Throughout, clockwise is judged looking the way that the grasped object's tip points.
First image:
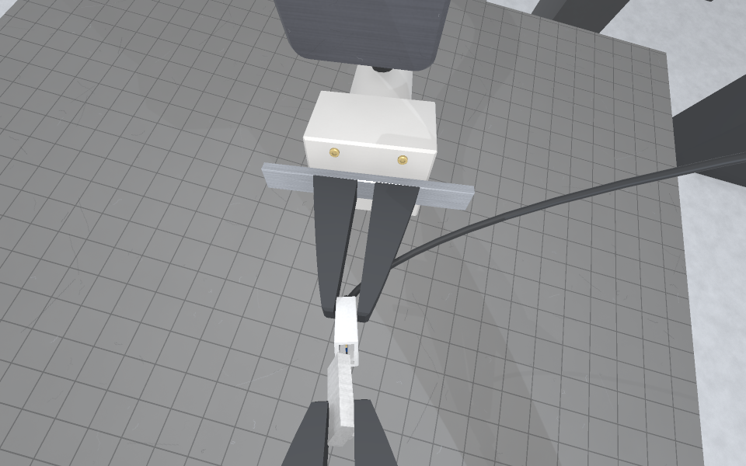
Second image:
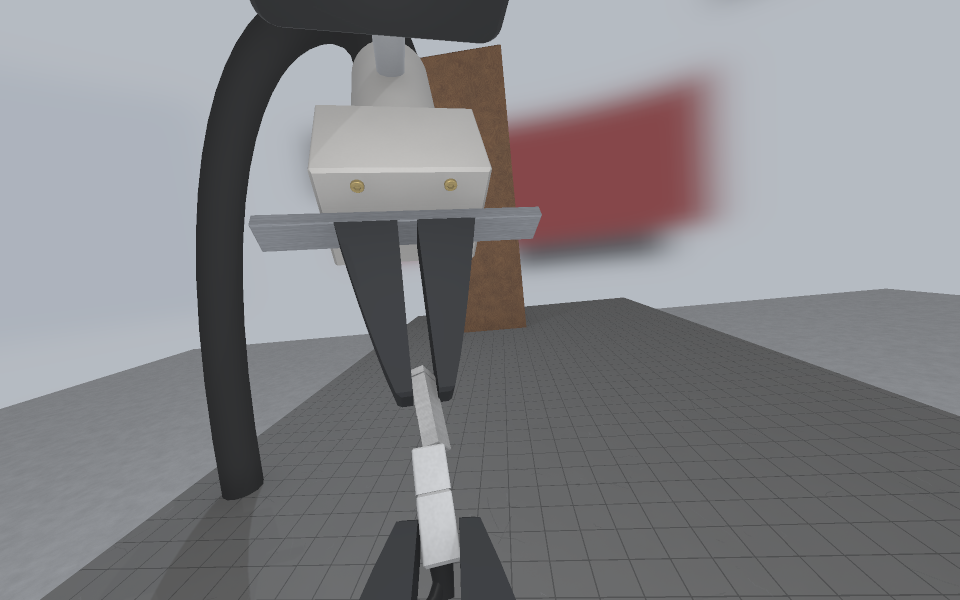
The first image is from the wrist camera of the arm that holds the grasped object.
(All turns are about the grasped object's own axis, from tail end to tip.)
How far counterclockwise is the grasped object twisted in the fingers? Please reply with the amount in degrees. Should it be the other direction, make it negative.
-25
